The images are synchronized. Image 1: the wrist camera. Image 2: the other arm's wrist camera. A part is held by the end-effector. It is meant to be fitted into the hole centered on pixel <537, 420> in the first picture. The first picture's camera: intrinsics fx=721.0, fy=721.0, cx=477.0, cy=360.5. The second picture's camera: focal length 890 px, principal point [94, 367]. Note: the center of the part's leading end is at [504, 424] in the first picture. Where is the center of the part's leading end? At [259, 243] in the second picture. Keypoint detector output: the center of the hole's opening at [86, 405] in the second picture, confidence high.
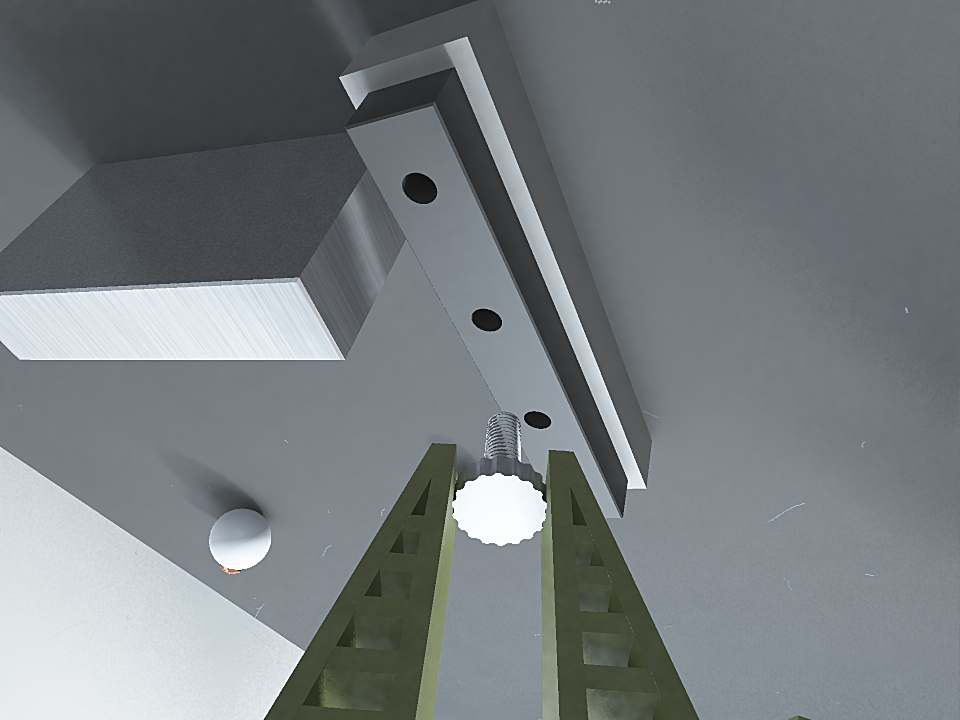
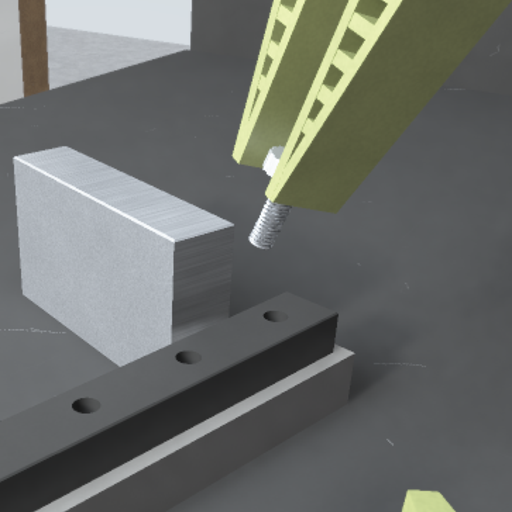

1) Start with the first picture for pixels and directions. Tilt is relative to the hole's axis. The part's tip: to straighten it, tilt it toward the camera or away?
Toward, by 18°.
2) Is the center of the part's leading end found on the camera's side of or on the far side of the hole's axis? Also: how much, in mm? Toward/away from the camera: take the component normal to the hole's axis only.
camera's side, 44 mm
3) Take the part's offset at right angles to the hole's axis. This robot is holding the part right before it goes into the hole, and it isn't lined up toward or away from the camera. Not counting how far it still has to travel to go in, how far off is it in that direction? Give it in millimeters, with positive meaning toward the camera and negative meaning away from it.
+44 mm
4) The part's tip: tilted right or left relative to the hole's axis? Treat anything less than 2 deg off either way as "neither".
left
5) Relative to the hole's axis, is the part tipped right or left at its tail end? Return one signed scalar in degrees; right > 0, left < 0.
+8
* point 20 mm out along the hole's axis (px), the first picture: [520, 486]
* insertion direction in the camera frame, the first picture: [0.25, -0.73, 0.64]
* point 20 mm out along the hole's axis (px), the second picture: [84, 333]
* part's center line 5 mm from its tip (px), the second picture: [268, 225]
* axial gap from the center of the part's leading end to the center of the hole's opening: 35 mm
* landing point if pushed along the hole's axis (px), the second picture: [249, 371]
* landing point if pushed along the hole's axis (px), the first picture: [543, 289]
